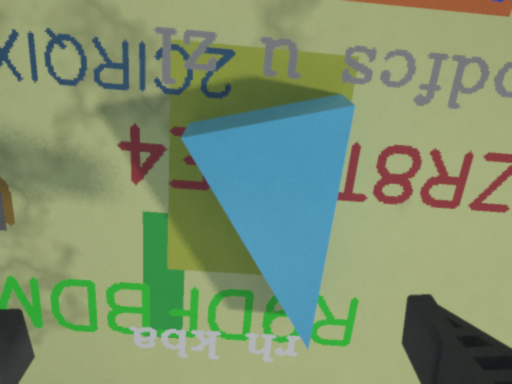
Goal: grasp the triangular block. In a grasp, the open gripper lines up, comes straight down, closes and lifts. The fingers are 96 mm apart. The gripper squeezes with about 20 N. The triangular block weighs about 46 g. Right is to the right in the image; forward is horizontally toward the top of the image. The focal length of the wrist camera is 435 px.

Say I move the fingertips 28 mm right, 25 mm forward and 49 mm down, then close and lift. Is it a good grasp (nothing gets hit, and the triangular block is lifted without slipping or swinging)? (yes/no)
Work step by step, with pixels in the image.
Open fingertips: [163, 174] and [444, 165]
Their height above the table: 13 mm
Way in: clear.
The fingers overlap it by 8 mm from their tips.
Width at the pads: 46 mm
Once gripped, the pads press on it about 15° from head-on.
Weight: about 46 g
Center of mass: [280, 197], 12 mm horizontally from the middle of where it's gripped
The pads can hold that.
Answer: yes
